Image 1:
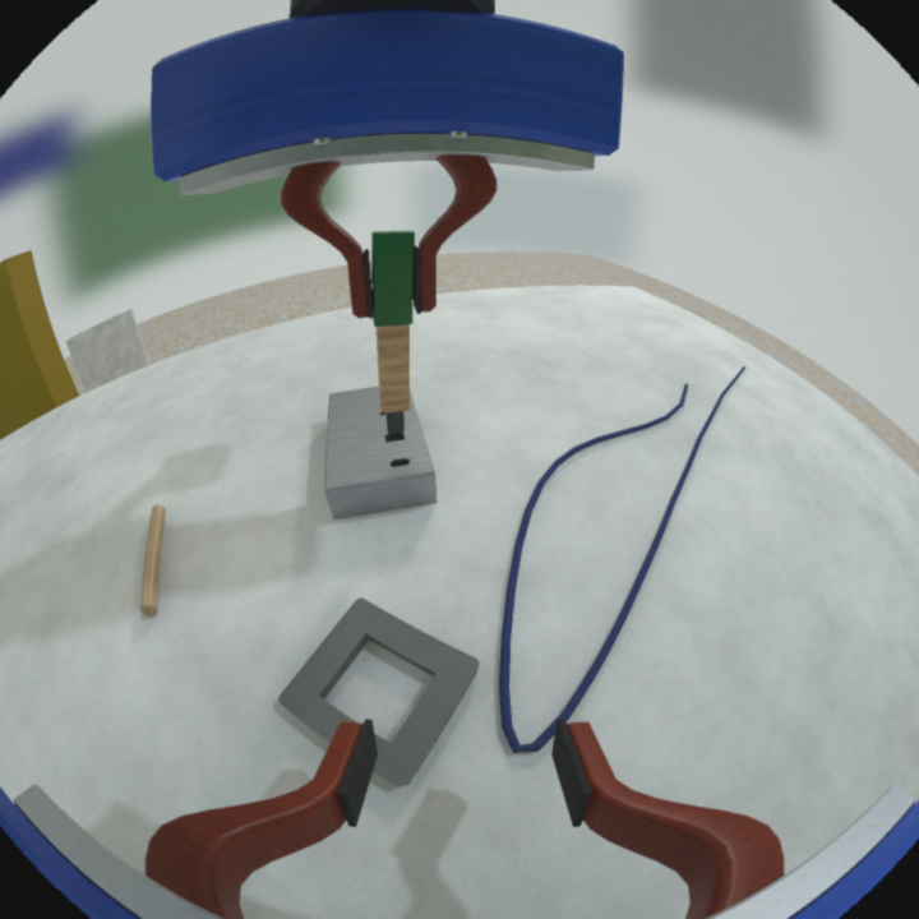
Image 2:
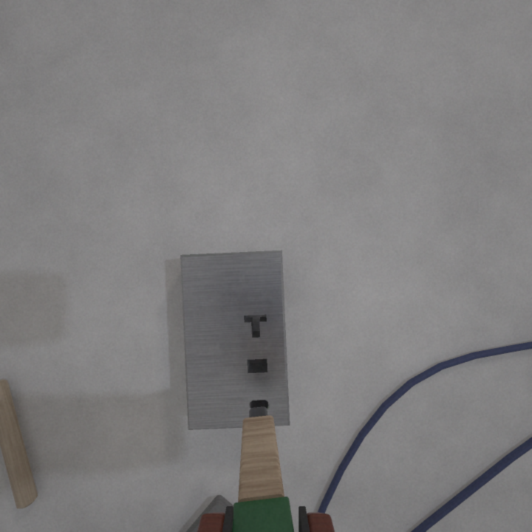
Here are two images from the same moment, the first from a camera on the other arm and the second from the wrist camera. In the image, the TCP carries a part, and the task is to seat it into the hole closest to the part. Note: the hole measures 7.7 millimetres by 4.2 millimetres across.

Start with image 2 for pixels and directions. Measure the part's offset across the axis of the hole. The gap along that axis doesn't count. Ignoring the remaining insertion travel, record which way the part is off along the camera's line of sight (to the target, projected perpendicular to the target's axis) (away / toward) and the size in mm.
Toward, 4.0 mm
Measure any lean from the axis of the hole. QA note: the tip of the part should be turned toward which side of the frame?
Right
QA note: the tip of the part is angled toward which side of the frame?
Left
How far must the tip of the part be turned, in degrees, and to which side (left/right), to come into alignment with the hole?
2.8 degrees, right
